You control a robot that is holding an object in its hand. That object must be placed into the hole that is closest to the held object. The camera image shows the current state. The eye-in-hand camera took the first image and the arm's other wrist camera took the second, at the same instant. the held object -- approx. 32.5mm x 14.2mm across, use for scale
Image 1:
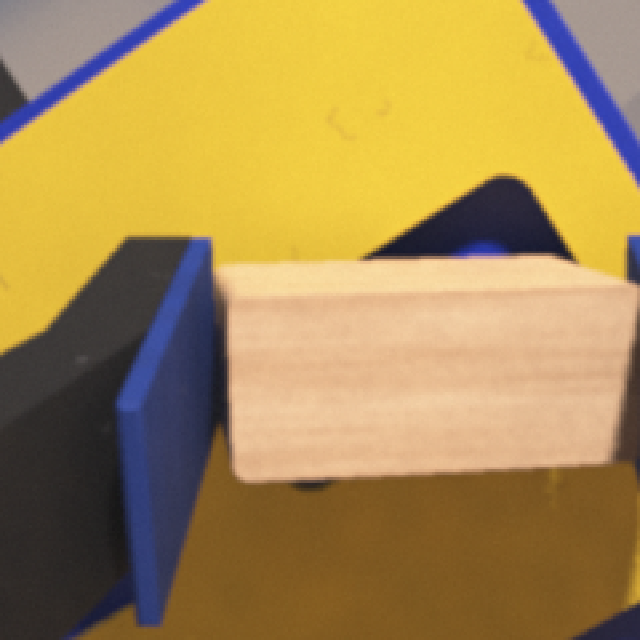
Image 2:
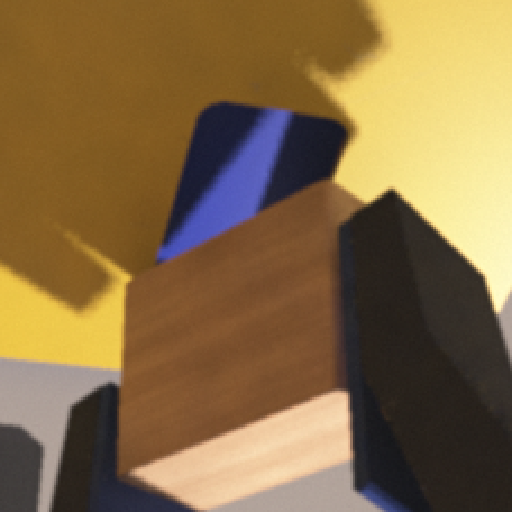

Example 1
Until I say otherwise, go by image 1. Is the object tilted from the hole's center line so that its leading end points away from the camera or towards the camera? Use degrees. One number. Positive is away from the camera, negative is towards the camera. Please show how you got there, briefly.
Leading end at (390, 336)
20 mm back along its center line: (430, 371)
If it were straight, that would be at (372, 406)
The difference has a component of 44.4 px towards the camera
At about 11.91 px/mm, that's 44.4 / 11.91 = 3.7 mm
Its back end leans asin(3.7 / 20) = 11° that way, so its leading end points away from the camera
Answer: +11
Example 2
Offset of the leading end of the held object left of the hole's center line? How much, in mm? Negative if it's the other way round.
+1.3
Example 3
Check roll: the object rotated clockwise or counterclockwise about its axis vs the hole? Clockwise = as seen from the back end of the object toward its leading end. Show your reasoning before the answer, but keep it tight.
Across its leading end, its midline runs from (389, 260) to (391, 412)
Matched to the hole, that would run from (348, 273) to (431, 398)
So it's rolled about 33° clockwise
Answer: Clockwise
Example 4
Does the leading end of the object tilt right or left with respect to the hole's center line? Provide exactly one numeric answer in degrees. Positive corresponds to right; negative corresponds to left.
-11
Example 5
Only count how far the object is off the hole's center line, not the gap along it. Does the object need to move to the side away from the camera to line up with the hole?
Yes
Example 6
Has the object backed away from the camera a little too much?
No
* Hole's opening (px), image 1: (404, 339)
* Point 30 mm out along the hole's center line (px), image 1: (380, 448)
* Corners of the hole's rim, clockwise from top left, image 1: (199, 358), (514, 162), (613, 318), (301, 503)
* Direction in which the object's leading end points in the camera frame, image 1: [-0.15, -0.12, 0.98]
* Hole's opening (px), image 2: (240, 229)
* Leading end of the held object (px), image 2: (259, 258)
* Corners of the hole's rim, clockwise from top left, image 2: (202, 97), (355, 122), (272, 341), (139, 325)
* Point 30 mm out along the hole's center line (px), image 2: (264, 421)
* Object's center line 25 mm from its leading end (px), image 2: (262, 453)
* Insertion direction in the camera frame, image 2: [-0.10, -0.75, 0.66]
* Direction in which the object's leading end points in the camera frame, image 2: [-0.02, -0.90, 0.44]
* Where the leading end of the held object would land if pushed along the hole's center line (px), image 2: (255, 231)
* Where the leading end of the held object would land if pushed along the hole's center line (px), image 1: (393, 323)
